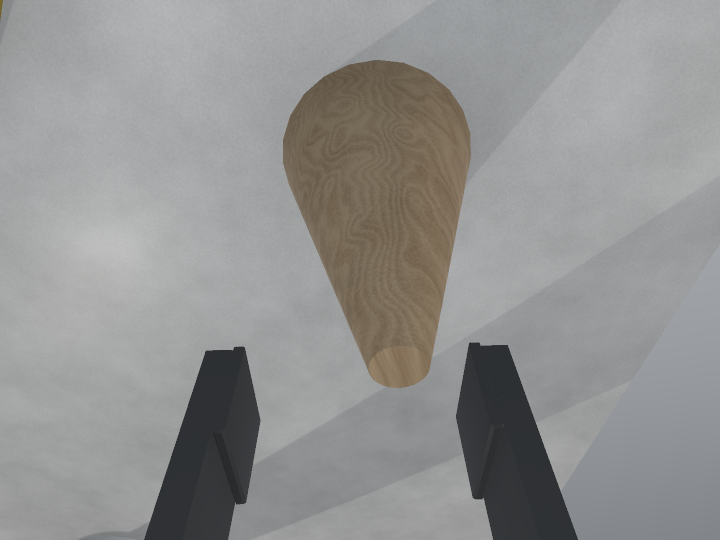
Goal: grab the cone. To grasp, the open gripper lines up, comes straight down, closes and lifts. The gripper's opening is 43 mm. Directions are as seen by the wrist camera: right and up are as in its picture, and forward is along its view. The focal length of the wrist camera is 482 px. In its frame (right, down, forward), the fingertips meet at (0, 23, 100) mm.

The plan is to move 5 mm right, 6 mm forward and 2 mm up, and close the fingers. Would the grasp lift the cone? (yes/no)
yes

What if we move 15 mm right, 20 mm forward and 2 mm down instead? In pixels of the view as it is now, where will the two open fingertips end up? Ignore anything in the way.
(331, 375) and (504, 372)

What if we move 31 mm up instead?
(253, 233) and (461, 229)
